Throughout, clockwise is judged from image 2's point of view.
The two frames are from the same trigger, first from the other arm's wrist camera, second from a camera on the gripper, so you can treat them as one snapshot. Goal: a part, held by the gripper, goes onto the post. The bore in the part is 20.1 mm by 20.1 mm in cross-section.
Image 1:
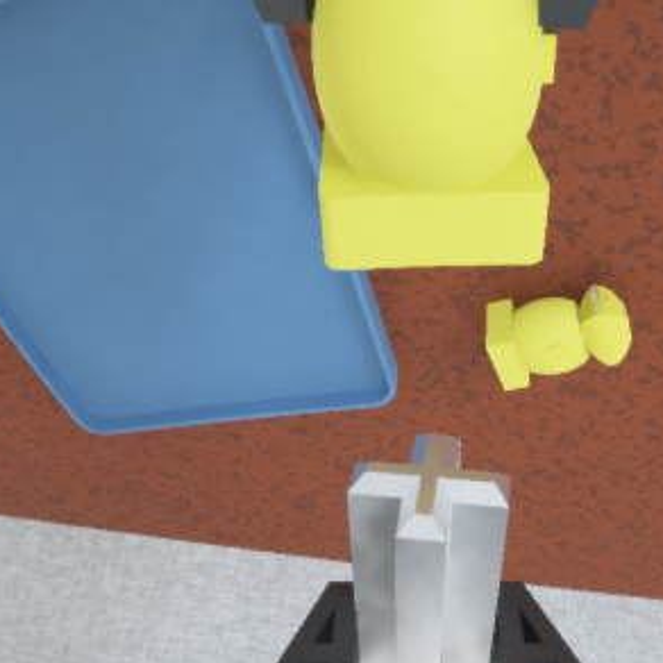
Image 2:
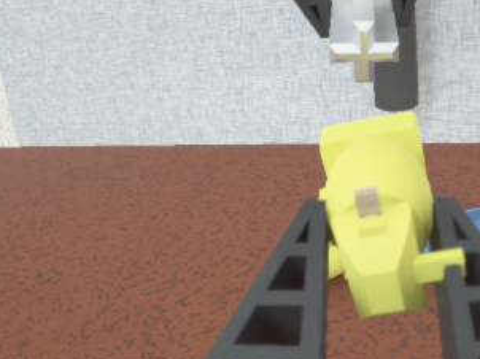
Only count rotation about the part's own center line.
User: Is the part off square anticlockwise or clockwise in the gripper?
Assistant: anticlockwise
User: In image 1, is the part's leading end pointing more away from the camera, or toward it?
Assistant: away
